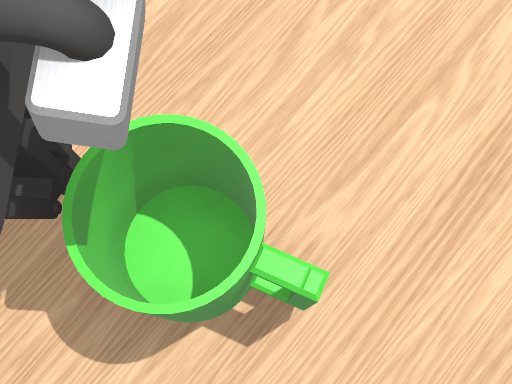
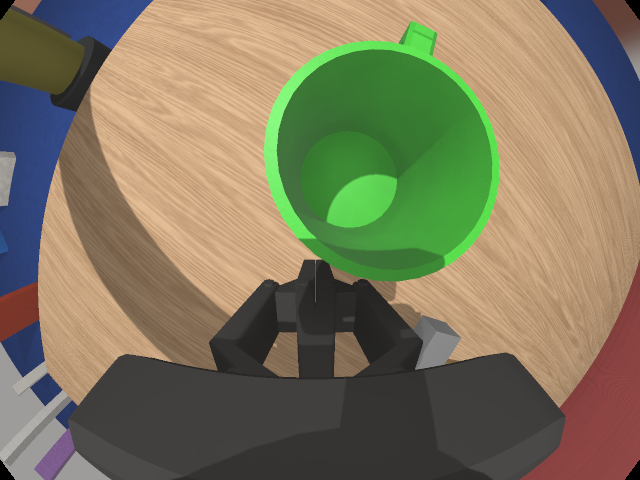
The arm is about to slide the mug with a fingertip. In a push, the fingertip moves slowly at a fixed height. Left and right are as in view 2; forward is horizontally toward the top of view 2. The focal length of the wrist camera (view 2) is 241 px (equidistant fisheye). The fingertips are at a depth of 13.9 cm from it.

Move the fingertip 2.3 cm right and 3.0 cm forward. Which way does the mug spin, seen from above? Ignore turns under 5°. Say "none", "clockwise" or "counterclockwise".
counterclockwise
